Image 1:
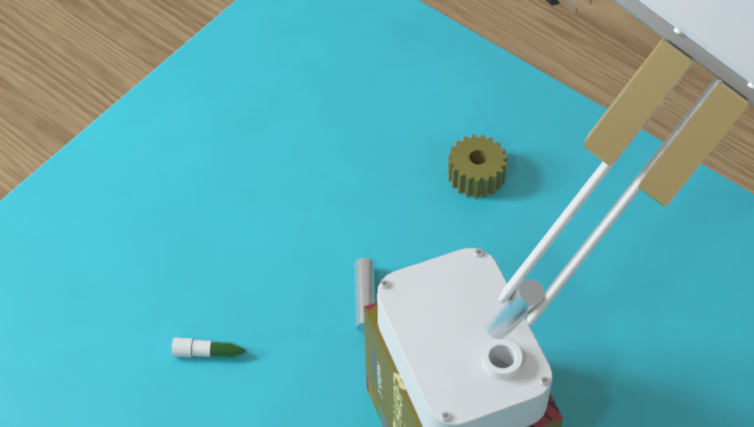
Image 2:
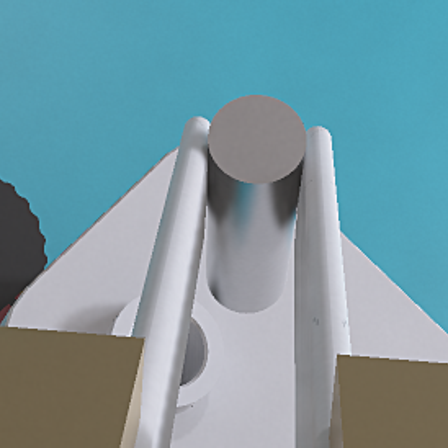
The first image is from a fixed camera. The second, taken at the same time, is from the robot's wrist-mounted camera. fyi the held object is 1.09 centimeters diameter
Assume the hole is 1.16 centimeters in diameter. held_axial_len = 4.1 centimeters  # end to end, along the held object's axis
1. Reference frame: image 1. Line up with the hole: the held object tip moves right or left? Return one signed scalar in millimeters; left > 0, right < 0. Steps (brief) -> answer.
Tip at (497, 327), hole at (502, 356)
Gap along the axis ≈ 26.4 mm
Pushed straight in, it lands at (493, 357)
Its miss has a component of 8.1 px left
Scale that way ≈ 2.29 px/mm
Offset = 8.1 / 2.29 = 3.5 mm
So: -3.5

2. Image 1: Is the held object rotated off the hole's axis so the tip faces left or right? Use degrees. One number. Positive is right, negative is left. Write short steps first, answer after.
Tip at (497, 327)
30 mm back along its center line: (522, 301)
If it were straight, that would be at (502, 289)
The difference has a component of 21.4 px right
At about 2.48 px/mm, that's 21.4 / 2.48 = 8.6 mm
Its back end leans asin(8.6 / 30) = 17° that way, so its tip points left
So: -17

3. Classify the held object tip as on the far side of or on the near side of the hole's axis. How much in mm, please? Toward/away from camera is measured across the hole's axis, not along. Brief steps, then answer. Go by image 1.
Image 1: tip at (497, 327), hole at (502, 356)
Image 2: tip at (246, 274), hole at (168, 347)
Let g be the gap along the axis, d the offset away from image 1's camera, and s the offset to the right in image 1
s ≈ -3.5 mm
In image 1 it looks 11.8 mm out along the axis: 0.49 g + 0.87 d + 0.01 s = 11.8
In image 2 it looks 14.1 mm out along the axis: 0.4 g - 0.43 d - 0.81 s = 14.1
Solving: g = 26.7 mm, d = -1.4 mm
So: Near side, 1.4 mm

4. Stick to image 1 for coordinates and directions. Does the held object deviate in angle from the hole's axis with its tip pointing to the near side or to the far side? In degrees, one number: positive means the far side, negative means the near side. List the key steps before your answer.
Tip at (497, 327)
30 mm back along its center line: (522, 301)
If it were straight, that would be at (502, 289)
The difference has a component of 7.3 px to the near side
At about 2.1 px/mm, that's 7.3 / 2.1 = 3.5 mm
Its back end leans asin(3.5 / 30) = 7° that way, so its tip points to the far side
So: 7
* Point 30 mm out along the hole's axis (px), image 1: (506, 321)
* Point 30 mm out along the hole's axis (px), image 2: (235, 280)
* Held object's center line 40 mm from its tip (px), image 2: (256, 141)
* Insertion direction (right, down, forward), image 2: [-0.33, 0.49, 0.81]
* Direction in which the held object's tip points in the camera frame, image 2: [-0.02, 0.53, 0.85]
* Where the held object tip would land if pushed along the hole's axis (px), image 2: (187, 333)

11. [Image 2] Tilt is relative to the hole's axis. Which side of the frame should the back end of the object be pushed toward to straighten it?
Right
